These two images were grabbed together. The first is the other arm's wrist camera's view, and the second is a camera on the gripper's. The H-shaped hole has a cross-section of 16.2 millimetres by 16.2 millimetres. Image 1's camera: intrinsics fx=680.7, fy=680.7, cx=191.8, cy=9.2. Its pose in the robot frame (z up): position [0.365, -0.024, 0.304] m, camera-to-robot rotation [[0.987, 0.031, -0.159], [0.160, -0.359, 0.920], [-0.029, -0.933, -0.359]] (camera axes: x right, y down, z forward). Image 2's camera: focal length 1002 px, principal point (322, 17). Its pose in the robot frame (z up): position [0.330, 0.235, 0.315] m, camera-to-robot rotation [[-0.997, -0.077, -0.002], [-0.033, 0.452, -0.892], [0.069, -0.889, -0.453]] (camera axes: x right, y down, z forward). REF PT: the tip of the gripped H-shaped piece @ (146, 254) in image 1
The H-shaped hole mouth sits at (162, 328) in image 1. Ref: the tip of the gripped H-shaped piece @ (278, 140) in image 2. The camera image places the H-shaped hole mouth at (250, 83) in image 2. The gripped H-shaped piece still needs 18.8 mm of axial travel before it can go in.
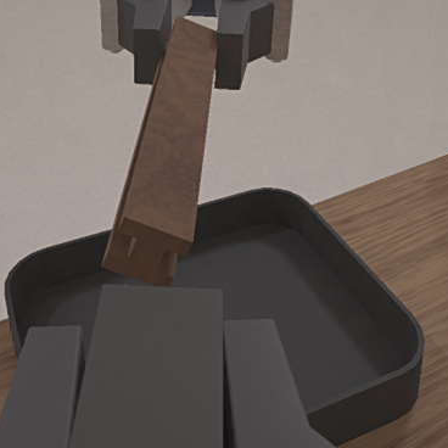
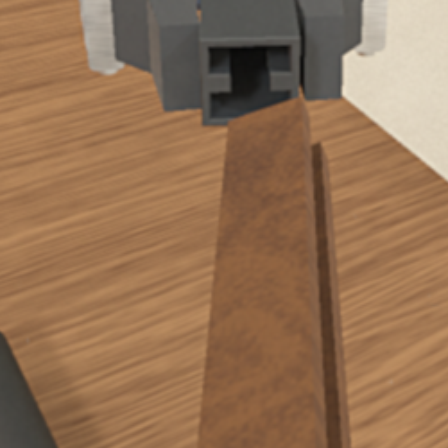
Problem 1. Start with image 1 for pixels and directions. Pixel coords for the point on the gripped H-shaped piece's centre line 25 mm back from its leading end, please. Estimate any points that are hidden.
(162, 175)

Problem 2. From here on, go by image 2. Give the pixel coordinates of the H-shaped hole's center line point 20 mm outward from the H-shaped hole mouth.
(252, 134)

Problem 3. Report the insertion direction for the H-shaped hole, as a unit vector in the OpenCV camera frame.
[-0.09, -0.41, 0.91]

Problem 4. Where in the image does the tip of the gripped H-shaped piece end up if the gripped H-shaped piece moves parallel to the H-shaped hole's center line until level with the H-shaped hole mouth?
(274, 91)

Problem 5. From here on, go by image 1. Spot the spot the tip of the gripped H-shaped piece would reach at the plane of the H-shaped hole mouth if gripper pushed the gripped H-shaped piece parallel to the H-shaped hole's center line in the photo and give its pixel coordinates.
(135, 335)

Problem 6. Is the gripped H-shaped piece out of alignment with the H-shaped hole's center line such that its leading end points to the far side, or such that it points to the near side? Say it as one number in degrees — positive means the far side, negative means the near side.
0

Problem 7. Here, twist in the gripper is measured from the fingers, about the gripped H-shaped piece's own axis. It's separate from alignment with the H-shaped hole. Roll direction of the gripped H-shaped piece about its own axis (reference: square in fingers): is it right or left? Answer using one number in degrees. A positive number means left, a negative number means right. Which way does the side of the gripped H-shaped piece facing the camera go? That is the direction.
-21

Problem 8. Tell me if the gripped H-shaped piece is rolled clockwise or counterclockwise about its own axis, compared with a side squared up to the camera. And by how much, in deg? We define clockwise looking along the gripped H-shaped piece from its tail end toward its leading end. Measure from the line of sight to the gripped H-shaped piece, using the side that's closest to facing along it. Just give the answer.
11° counterclockwise

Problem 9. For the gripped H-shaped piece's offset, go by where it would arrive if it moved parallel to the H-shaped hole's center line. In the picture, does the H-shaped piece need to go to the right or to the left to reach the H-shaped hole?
It needs to go to the right.

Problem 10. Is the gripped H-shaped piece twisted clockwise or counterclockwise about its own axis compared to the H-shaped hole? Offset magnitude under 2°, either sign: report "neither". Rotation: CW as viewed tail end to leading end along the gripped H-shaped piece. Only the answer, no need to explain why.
Counterclockwise

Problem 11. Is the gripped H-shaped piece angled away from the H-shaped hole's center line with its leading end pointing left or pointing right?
Left

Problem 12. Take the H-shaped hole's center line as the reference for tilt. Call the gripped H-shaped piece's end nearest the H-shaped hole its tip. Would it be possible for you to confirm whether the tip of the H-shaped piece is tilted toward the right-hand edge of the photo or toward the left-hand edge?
It is tilted toward the left-hand edge.

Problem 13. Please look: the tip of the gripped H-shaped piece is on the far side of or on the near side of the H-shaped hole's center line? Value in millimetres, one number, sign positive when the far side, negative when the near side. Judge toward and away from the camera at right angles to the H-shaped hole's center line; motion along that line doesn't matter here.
2.6
